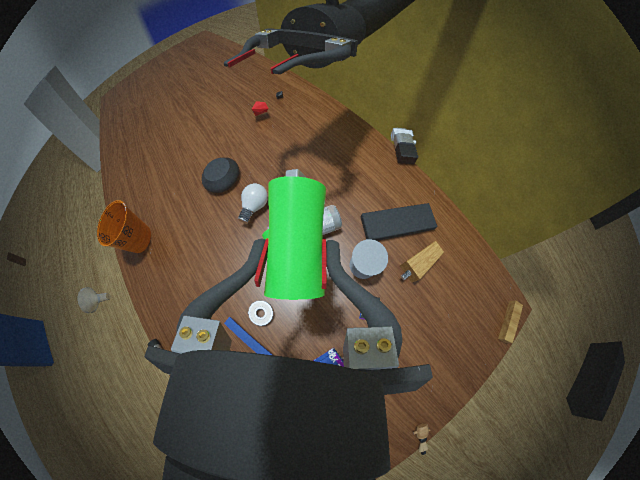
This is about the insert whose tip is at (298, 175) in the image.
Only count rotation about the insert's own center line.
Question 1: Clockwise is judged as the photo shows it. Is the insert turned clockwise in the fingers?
No
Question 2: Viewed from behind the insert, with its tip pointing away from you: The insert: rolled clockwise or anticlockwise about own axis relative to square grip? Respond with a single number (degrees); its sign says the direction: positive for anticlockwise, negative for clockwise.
17.2
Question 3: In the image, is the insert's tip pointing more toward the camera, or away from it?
Away
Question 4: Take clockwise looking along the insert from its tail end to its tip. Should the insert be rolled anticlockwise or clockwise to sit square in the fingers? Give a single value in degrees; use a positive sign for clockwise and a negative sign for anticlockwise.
17.2
